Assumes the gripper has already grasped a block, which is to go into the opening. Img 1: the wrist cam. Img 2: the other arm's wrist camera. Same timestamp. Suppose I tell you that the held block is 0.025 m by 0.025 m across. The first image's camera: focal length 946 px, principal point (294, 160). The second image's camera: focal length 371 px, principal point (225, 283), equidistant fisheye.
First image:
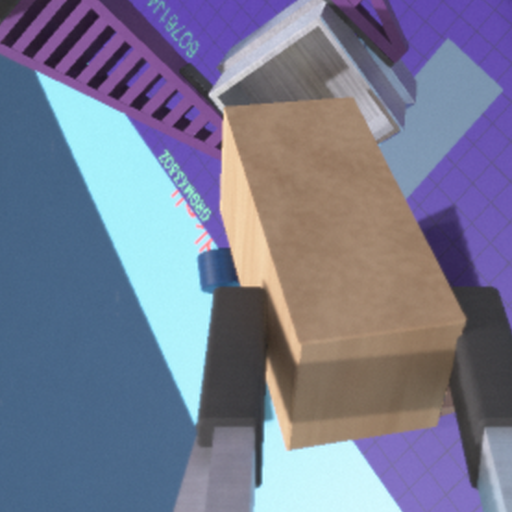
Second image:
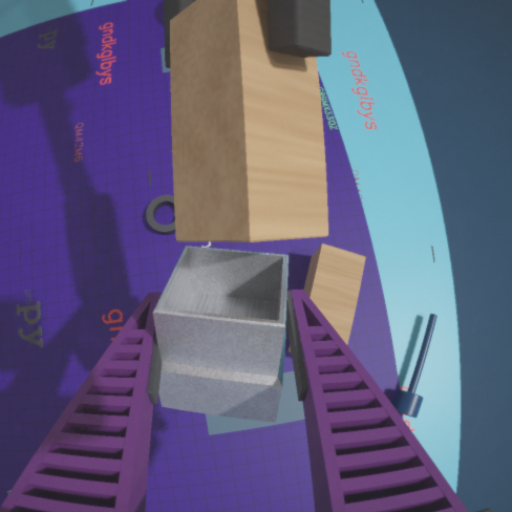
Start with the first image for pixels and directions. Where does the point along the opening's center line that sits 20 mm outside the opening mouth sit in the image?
(291, 148)
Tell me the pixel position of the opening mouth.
(305, 112)
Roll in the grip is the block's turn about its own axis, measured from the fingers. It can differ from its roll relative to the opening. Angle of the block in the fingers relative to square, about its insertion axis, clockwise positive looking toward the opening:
+4.4°
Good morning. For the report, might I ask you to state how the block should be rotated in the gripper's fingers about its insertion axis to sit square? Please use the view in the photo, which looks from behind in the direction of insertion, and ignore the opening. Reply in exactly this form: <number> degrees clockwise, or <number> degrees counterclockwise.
4.4 degrees counterclockwise
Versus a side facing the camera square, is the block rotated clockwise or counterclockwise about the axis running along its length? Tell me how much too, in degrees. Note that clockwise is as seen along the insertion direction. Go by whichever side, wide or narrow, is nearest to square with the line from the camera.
20.1° clockwise
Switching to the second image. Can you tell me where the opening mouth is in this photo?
(227, 279)
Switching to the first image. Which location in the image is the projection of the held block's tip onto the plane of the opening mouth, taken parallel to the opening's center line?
(292, 134)
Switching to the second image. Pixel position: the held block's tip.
(252, 238)
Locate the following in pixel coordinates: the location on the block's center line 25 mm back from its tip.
(247, 131)
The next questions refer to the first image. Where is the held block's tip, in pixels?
(284, 153)
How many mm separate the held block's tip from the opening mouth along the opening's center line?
10 mm
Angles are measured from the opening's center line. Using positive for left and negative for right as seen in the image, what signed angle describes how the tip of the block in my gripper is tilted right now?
25.7°
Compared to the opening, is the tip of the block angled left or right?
Left.
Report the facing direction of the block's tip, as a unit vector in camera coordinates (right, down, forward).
[-0.24, -0.61, 0.75]
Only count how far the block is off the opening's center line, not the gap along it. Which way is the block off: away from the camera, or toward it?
away
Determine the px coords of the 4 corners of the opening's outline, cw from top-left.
(217, 96), (318, 25), (394, 128), (292, 193)
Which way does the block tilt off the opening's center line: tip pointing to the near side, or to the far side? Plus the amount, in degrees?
9.0° to the near side
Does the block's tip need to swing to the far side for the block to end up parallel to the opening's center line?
yes
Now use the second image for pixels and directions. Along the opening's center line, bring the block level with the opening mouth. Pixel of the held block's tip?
(250, 276)
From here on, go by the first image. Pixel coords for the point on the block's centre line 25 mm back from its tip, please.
(317, 240)
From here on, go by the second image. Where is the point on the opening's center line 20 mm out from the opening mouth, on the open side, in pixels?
(228, 202)
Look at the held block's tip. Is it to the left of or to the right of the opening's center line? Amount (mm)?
5 mm right
